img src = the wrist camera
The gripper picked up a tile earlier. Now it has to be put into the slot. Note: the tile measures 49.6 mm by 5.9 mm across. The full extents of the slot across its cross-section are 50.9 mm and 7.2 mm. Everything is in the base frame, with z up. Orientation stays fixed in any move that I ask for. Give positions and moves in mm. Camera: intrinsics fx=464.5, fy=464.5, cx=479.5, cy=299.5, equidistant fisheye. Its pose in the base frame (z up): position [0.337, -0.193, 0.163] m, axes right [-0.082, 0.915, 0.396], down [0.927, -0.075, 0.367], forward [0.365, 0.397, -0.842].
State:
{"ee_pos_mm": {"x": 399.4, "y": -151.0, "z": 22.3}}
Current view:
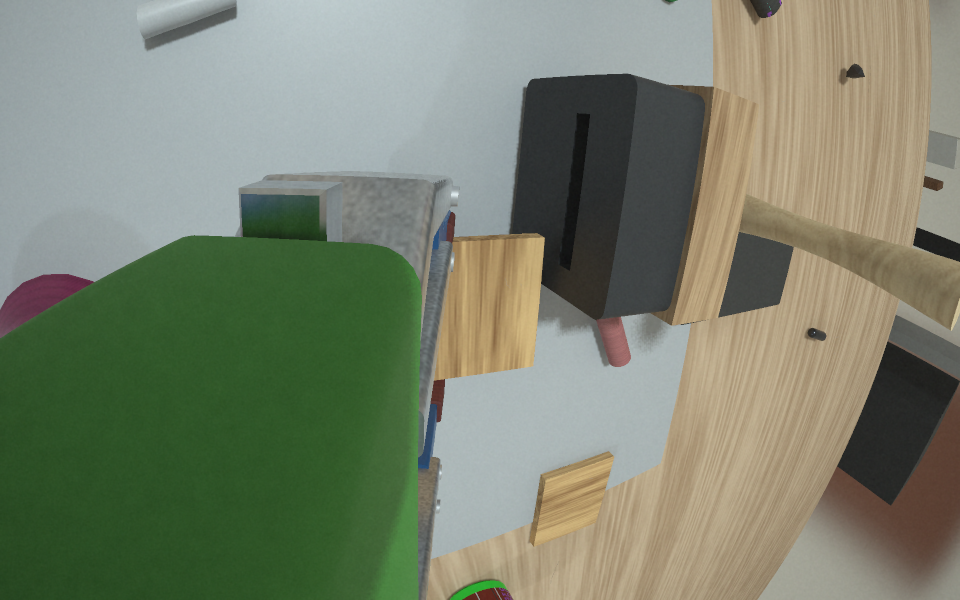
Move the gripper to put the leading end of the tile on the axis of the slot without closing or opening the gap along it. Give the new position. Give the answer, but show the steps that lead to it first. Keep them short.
Now at {"x": 399.4, "y": -151.0, "z": 22.3}
Move by {"x": -41.6, "y": 0.0, "z": 9.7}
x: 399.4 - 41.6 = 357.8
y: -151.0 + 0.0 = -151.0
z: 22.3 + 9.7 = 32.0
=> {"x": 357.8, "y": -151.0, "z": 32.0}
